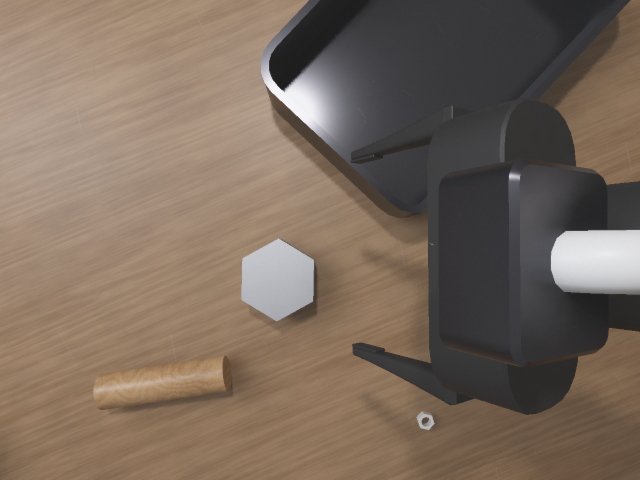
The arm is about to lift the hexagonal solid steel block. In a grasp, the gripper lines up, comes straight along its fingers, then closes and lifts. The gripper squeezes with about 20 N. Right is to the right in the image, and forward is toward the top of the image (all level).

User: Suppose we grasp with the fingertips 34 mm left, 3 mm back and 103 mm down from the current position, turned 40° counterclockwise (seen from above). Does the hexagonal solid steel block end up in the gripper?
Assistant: No
